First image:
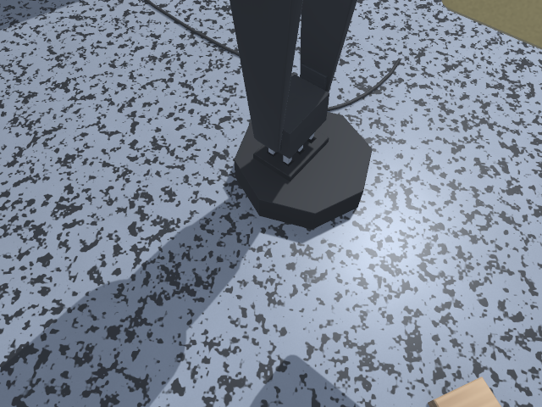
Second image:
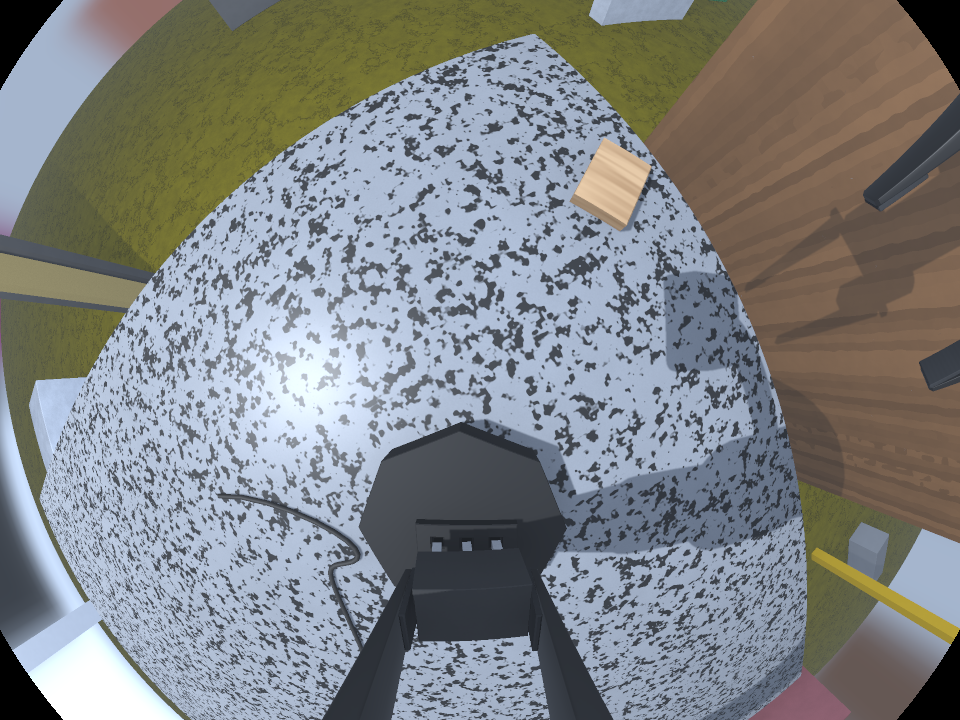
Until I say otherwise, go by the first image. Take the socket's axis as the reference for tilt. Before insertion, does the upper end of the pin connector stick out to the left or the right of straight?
left

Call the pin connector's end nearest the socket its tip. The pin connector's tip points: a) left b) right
b

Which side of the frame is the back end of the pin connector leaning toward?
Left

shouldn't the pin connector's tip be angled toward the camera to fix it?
yes
